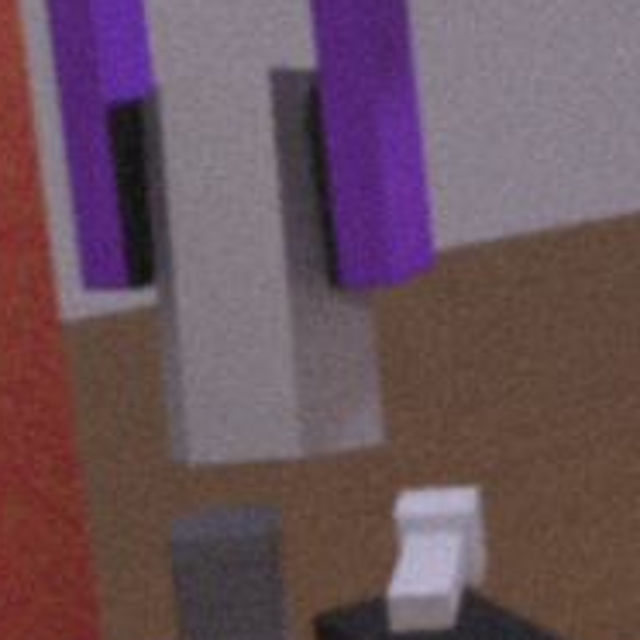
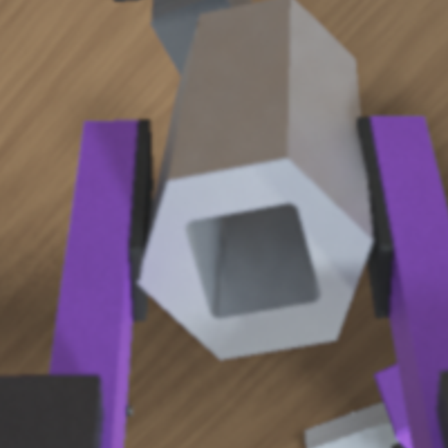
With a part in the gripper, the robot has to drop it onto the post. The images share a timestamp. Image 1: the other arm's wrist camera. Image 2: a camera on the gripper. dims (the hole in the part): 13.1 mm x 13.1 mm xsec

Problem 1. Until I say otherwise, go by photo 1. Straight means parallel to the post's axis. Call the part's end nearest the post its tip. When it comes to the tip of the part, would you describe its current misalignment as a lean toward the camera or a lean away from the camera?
Toward
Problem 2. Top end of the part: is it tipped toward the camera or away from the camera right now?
away
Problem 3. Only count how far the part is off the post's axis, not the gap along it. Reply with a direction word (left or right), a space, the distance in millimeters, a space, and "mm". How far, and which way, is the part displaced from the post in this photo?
right 7.4 mm
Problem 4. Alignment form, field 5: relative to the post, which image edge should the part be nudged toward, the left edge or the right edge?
Left edge
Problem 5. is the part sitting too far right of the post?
yes
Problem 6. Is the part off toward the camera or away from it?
toward
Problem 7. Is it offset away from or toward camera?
Toward
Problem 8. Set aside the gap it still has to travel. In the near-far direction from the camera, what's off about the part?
It's too near the camera.
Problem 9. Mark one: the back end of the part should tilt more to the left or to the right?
left
